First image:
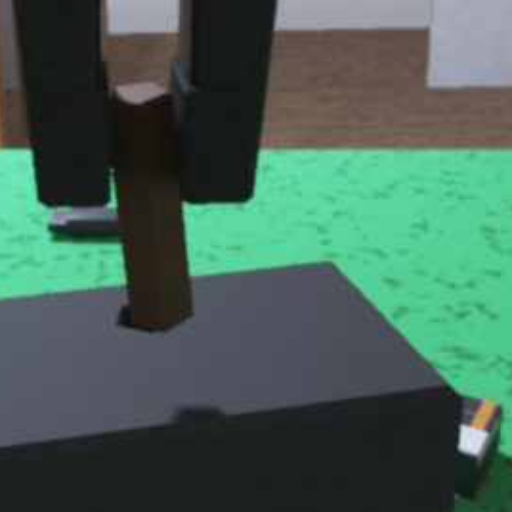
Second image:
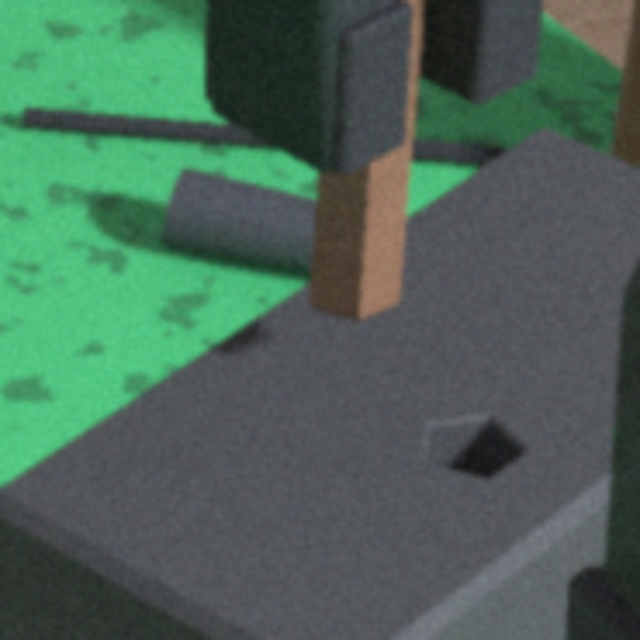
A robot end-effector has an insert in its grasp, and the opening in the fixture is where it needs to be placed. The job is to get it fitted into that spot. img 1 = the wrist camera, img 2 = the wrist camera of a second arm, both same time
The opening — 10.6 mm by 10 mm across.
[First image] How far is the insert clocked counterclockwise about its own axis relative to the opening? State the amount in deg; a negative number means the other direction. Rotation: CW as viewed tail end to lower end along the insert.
-7
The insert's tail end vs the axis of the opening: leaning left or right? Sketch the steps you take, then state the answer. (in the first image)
Lower end at (161, 316)
30 mm back along its center line: (141, 136)
If it were straight, that would be at (155, 127)
The difference has a component of 14.5 px left
At about 7.11 px/mm, that's 14.5 / 7.11 = 2.0 mm
Its tail end leans asin(2.0 / 30) = 4° that way, so its lower end points right
Answer: left
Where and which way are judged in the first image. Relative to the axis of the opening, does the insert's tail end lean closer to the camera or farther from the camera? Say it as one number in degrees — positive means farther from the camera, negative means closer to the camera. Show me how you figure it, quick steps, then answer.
If it were straight, the insert would be seen about 62° from end-on
It's seen about 55° from end-on
Its tail end leans 62 - 55 = 7° closer to the camera, so its lower end points farther from the camera
Answer: -7
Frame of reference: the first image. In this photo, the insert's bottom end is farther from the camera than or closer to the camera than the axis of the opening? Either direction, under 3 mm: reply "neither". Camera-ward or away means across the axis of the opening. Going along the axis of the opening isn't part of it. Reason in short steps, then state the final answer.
The first image: lower end at (161, 316), opening at (146, 316)
The second image: lower end at (351, 303), opening at (471, 445)
Let g be the gap along the axis, d the offset away from the first image's camera, and s the offset to the right in the first image
s ≈ 2.6 mm
In the first image it looks -0.2 mm out along the axis: 0.88 g + 0.48 d = -0.2
In the second image it looks 13.4 mm out along the axis: 0.81 g - 0.4 d - 0.43 s = 13.4
Solving: g = 9.3 mm, d = -17.5 mm
Answer: closer
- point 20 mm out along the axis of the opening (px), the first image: (142, 209)
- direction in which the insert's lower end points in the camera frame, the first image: [0.12, 0.91, 0.41]
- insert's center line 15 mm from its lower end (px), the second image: (361, 170)
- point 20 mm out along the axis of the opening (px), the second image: (493, 284)
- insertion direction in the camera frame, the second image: [0.02, 0.70, 0.71]
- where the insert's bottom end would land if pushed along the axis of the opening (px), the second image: (344, 375)
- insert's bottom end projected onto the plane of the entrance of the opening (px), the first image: (163, 370)
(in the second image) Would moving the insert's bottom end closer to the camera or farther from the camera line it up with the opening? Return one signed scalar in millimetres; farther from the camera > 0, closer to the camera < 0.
-10.4
